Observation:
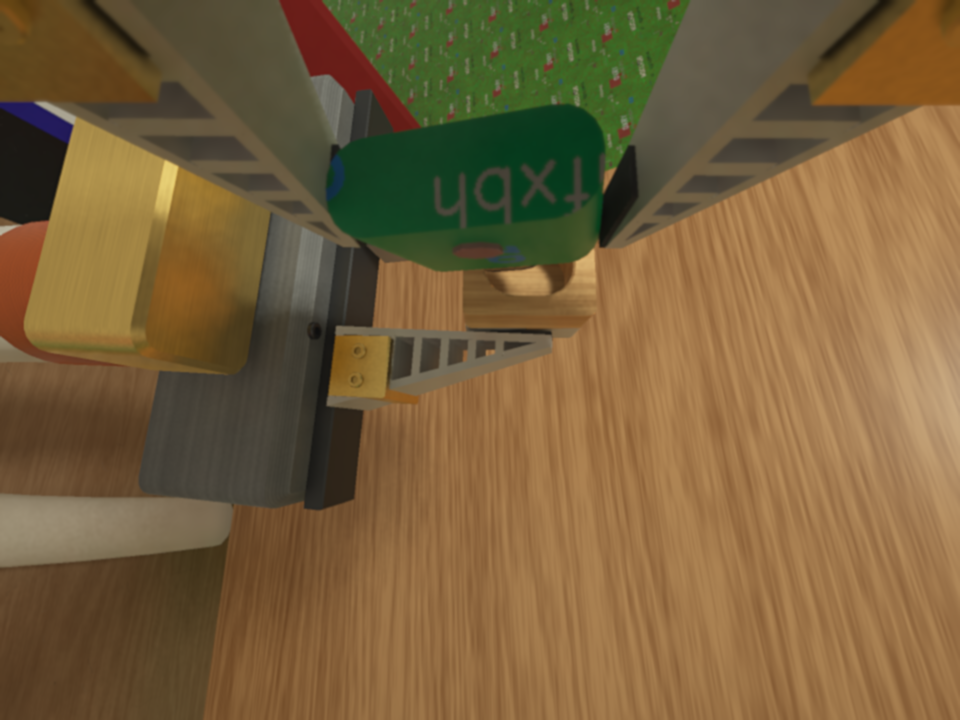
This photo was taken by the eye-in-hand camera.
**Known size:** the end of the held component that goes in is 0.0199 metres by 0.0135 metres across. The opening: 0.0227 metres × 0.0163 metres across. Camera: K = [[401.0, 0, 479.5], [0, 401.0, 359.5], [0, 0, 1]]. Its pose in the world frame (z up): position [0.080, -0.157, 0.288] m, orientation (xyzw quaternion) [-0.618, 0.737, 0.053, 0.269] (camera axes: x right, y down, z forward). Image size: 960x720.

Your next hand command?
Swing the held component's rear end 12 deg to the right and 17 deg further from the camera, pivoting on its leading end. Move the held component 4.9 mm to the right and 1.4 mm nearer to the camera. Then guide it straight in.
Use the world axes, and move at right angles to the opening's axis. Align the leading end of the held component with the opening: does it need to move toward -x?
yes
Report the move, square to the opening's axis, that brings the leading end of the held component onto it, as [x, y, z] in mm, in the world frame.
[-2.8, -3.5, -2.3]
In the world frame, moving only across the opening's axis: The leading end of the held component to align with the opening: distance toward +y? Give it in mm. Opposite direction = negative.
-3.5
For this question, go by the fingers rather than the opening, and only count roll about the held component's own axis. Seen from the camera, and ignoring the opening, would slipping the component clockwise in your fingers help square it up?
Yes
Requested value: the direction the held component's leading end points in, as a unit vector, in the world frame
[0.35, 0.15, -0.93]
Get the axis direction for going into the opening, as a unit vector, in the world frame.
[0.16, 0.44, -0.88]
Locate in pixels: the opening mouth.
[528, 264]
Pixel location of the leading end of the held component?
[512, 245]
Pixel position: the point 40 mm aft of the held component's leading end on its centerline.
[460, 185]
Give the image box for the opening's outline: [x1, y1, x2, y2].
[484, 233, 573, 294]
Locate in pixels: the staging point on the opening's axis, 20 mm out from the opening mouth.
[540, 223]
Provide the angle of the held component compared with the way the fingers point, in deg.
20 deg
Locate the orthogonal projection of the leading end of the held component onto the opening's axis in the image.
[531, 255]
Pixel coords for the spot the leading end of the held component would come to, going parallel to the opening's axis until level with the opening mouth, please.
[511, 254]
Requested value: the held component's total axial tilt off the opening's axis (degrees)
20 deg
